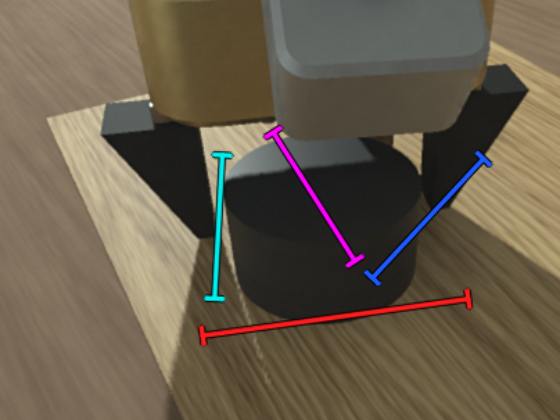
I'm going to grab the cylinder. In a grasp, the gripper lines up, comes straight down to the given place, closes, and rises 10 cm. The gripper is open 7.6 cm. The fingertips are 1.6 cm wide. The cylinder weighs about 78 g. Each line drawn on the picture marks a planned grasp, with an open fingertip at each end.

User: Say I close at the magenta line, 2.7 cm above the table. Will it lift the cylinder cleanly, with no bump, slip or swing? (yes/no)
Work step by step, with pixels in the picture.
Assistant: Open fingertips: (273, 132) and (354, 261)
Way in: clear.
The fingers overlap it by 0.4 cm from their tips.
Width at the pads: 5.9 cm
Once gripped, the pads press on it head-on.
Weight: about 78 g
Center of mass: (323, 223), 0.3 cm horizontally from the middle of where it's gripped
The pads can hold that.
Answer: yes
